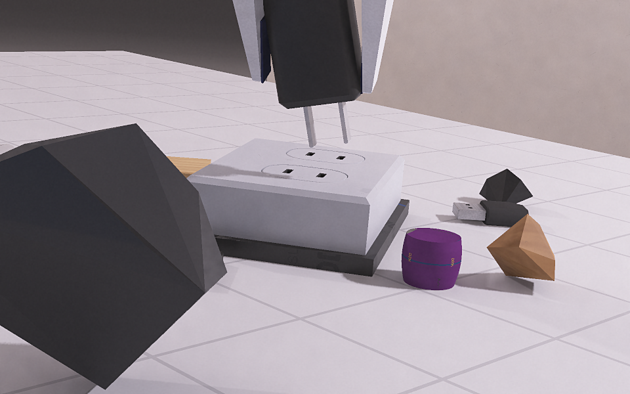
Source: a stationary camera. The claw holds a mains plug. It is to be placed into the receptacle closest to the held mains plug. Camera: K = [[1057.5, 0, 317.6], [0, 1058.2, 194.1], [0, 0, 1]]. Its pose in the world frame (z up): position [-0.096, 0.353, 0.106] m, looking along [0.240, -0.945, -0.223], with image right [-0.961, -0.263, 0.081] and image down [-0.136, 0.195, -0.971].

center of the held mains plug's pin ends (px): (330, 144)
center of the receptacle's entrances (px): (304, 173)
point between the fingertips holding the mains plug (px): (314, 82)
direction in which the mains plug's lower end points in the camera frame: [0.15, 0.97, 0.21]
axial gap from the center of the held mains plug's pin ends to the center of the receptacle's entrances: 0.0135 m
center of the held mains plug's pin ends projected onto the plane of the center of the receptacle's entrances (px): (327, 180)
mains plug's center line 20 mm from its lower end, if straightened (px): (335, 88)
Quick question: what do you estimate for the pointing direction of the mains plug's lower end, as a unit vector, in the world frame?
[-0.23, -0.05, -0.97]
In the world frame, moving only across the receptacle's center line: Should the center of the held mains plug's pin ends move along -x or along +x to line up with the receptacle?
+x
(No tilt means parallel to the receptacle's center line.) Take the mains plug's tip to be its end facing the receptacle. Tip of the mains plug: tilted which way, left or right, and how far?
13° to the right
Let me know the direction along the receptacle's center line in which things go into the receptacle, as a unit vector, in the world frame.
[0.00, 0.00, -1.00]
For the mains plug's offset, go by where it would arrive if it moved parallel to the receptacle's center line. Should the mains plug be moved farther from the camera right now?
Yes
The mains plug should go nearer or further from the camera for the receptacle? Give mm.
Further, 10.2 mm.
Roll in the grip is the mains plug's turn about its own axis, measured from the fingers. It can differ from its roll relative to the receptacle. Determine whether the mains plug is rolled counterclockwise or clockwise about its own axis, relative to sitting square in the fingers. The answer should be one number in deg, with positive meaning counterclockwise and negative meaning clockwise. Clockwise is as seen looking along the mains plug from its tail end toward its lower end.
0
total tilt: 13 degrees
